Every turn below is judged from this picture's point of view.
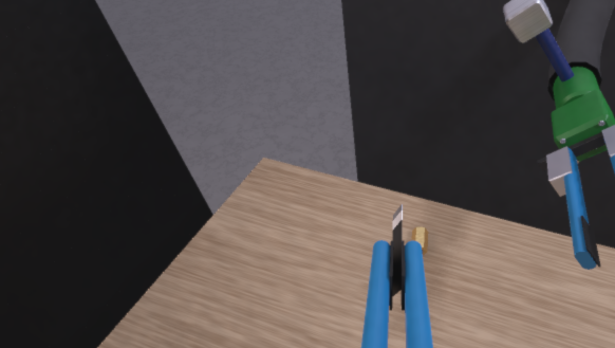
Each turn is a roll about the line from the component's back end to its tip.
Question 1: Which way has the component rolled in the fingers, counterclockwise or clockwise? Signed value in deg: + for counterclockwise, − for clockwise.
-21

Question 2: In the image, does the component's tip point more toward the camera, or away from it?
Away

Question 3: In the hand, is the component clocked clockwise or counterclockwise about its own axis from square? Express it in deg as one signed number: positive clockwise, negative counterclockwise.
+21
